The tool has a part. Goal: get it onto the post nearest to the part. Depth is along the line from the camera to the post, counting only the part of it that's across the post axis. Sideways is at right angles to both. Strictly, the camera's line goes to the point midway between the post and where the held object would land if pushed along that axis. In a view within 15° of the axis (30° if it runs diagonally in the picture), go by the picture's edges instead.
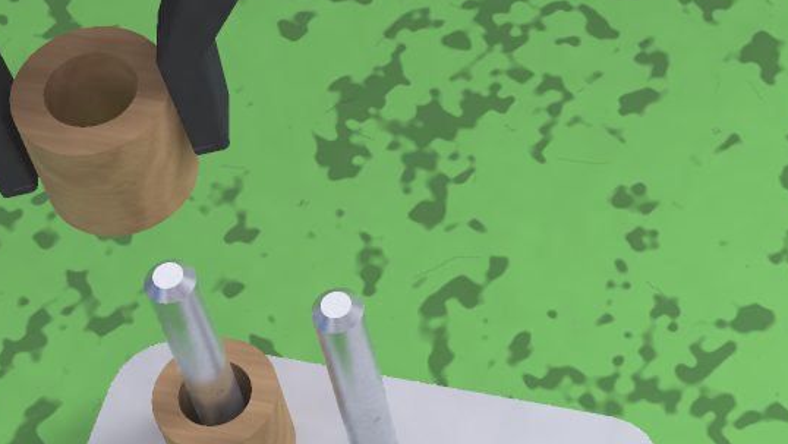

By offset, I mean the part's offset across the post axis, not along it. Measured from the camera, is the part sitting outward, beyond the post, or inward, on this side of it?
Inward
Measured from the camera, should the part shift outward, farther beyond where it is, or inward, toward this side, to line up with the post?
Outward
